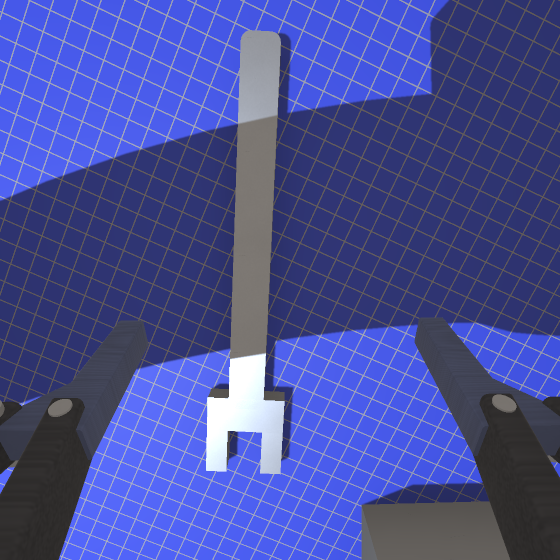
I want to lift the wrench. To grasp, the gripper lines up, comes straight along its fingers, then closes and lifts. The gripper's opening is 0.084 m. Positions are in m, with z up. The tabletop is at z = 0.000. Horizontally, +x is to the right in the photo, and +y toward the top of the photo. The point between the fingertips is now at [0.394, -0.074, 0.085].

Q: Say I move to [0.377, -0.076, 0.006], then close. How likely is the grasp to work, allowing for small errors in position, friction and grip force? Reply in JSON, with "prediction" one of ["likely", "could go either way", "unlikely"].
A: {"prediction": "likely"}
